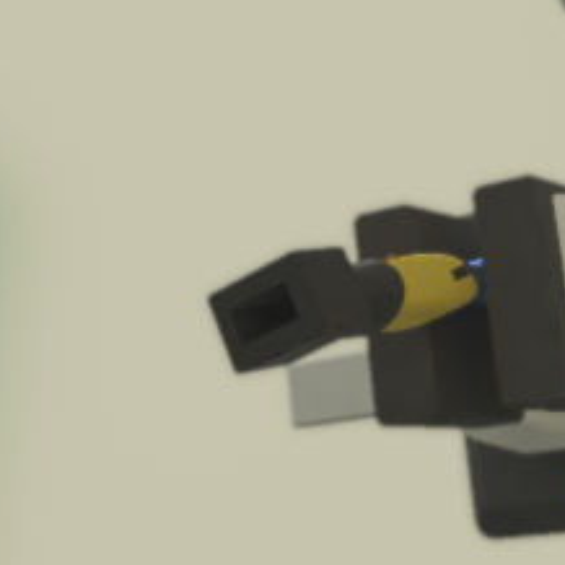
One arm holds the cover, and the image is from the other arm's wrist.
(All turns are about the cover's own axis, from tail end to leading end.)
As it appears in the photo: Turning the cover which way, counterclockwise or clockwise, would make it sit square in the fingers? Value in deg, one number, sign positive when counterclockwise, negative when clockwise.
-13
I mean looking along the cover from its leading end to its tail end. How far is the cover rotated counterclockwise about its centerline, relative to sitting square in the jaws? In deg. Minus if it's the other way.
13
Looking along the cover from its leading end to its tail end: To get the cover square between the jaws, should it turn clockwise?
yes
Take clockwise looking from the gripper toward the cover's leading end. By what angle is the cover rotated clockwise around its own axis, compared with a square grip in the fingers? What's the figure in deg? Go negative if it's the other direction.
13
